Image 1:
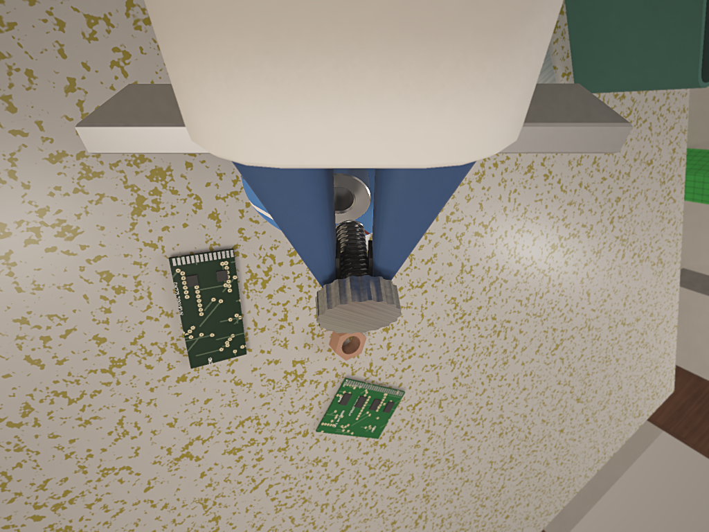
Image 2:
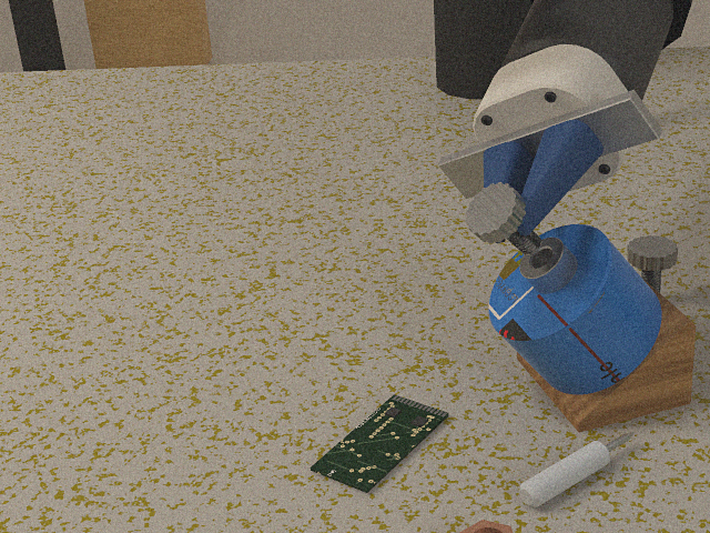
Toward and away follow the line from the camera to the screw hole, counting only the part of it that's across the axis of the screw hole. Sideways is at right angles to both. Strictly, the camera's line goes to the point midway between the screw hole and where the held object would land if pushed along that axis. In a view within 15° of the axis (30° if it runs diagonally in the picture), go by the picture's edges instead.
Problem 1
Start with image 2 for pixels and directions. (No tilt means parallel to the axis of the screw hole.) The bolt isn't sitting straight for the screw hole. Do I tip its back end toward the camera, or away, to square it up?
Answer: Away
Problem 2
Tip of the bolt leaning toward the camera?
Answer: No
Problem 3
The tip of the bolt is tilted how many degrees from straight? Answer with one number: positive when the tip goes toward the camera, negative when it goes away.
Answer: -9°
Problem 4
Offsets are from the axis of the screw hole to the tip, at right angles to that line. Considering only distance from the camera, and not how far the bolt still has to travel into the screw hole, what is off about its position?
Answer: It is too close to the camera
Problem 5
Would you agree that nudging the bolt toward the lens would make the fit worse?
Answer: Yes
